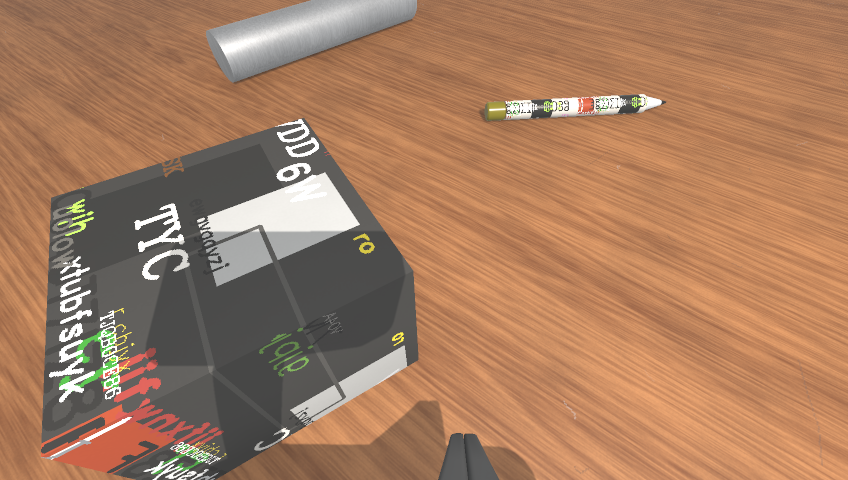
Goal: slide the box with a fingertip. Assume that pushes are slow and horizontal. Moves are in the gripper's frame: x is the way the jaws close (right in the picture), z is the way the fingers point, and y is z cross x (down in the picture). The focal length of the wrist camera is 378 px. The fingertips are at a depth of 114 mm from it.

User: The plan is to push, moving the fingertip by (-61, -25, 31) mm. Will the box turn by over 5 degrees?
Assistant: No.

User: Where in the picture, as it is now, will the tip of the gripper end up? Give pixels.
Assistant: (292, 319)

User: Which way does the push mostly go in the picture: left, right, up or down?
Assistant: left
